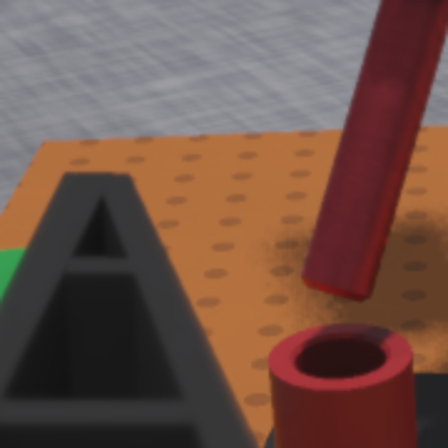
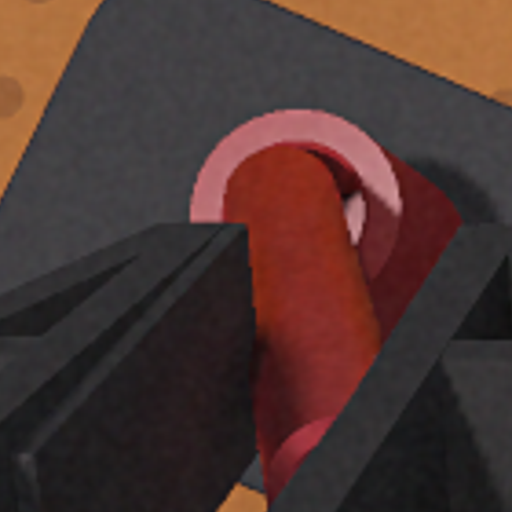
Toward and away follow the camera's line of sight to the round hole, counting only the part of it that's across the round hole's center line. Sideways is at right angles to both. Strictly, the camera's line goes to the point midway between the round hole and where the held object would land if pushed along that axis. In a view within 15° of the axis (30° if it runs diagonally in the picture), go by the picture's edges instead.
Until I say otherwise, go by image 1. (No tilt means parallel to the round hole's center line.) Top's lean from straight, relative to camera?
24° away from the camera.

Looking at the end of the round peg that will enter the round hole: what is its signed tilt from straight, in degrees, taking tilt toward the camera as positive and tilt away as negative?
24°

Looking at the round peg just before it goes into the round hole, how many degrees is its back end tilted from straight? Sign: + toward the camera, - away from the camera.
-24°

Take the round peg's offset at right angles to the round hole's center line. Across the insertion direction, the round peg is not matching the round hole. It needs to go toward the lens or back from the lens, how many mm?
Toward the lens, 1 mm.

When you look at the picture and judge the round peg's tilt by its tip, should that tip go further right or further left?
The tip should go further right.
